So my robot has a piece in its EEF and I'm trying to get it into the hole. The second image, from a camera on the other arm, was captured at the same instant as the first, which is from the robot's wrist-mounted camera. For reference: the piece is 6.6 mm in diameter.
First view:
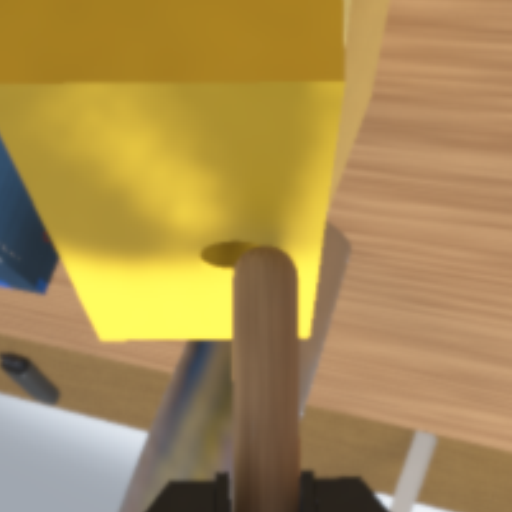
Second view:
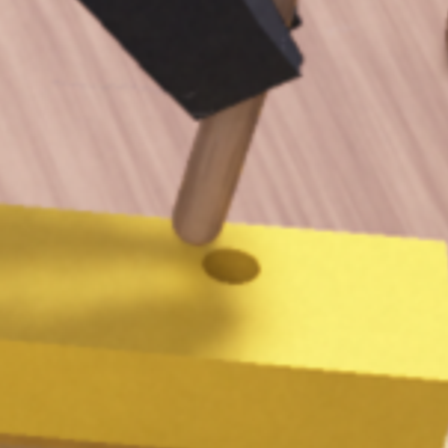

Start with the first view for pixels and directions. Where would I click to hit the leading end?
[265, 247]

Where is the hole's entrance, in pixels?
[235, 255]

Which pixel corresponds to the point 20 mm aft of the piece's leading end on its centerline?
[266, 450]

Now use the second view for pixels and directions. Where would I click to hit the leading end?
[191, 239]

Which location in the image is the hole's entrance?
[231, 266]

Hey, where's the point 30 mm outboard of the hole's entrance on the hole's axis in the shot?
[263, 58]

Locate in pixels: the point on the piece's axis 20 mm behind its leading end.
[233, 108]

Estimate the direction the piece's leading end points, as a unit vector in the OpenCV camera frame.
[-0.17, 0.71, 0.68]

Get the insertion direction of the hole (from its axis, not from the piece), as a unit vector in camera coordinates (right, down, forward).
[-0.03, 0.74, 0.68]

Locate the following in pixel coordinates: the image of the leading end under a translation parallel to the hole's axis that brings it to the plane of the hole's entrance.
[190, 247]

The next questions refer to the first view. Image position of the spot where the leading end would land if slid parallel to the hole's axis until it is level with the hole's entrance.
[265, 234]

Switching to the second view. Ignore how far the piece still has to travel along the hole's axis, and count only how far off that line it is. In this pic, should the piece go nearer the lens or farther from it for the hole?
Nearer

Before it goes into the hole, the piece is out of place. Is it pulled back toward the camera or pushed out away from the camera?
Pushed out

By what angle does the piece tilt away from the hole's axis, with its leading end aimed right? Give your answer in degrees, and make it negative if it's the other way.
-8

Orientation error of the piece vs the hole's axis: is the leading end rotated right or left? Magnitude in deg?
Left, 8 degrees

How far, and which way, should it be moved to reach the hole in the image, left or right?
5.3 mm right

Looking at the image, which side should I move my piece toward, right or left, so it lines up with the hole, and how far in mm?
Right, 5.3 mm

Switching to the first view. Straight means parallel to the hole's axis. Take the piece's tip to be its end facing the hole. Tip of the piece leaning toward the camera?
Yes

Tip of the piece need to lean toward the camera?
No
